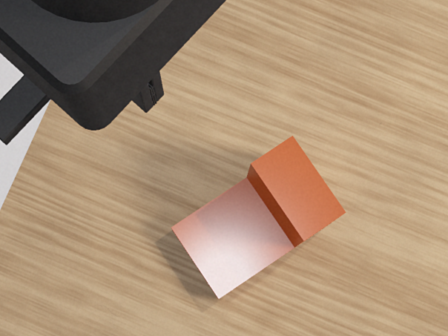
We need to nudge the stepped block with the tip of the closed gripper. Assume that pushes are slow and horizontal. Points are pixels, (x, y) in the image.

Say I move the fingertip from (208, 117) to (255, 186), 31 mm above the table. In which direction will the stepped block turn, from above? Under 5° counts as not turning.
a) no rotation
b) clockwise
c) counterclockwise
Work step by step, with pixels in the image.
In the image, it goes mostly down.
The center of mass is at (271, 210).
The push's line passes through the center of mass.
Pushing down, through the center of mass, slides it with almost no turn.
Answer: a
